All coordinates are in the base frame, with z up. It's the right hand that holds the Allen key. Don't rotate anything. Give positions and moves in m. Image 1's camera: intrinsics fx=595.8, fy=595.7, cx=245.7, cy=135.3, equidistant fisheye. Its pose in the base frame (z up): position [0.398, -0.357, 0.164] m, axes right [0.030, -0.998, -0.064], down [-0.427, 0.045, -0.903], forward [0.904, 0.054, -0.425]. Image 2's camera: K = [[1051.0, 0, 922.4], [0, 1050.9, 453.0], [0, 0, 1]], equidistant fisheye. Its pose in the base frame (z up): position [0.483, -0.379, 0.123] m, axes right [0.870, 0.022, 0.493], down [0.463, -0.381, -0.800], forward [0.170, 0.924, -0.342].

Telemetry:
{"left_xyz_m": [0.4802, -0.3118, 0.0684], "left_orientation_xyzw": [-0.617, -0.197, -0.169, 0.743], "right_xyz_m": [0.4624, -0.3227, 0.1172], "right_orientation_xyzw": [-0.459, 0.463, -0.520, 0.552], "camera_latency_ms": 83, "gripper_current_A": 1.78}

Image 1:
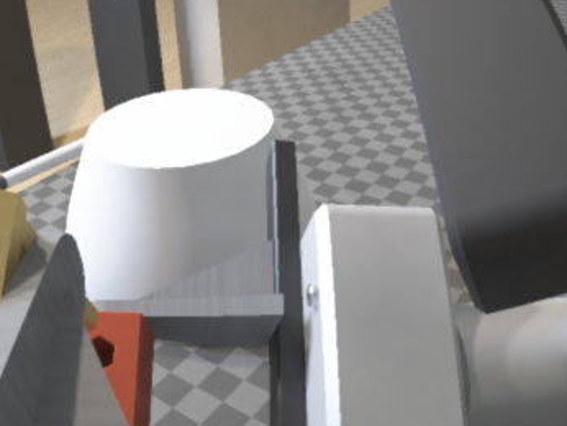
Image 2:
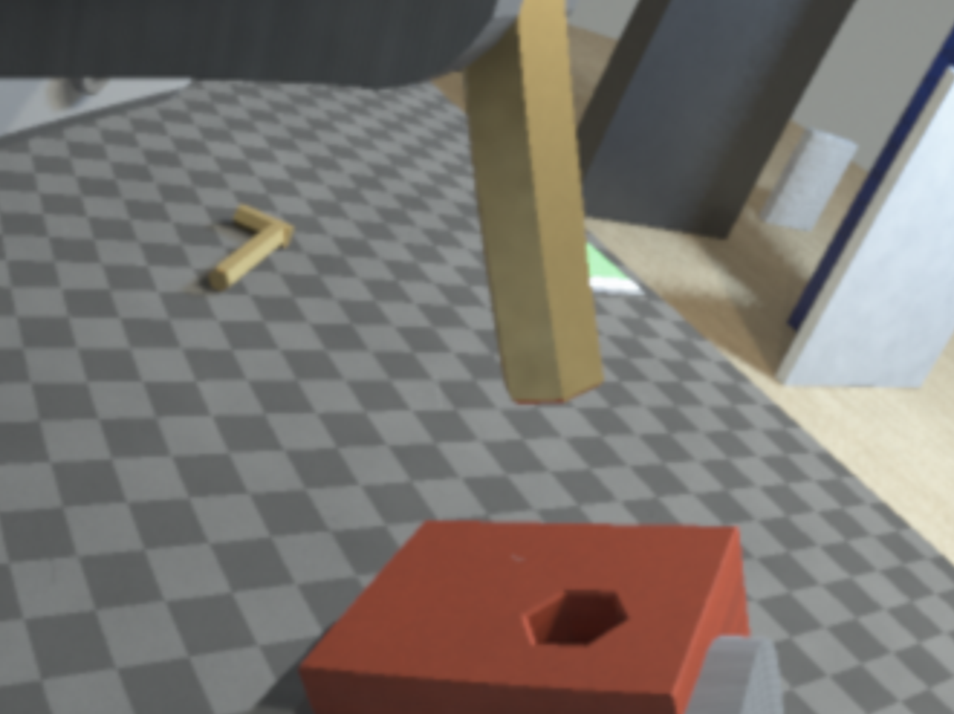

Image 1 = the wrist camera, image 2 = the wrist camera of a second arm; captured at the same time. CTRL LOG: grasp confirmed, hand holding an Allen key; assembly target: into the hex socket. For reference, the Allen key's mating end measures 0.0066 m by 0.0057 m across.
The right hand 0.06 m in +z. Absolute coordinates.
[0.4624, -0.3227, 0.1772]
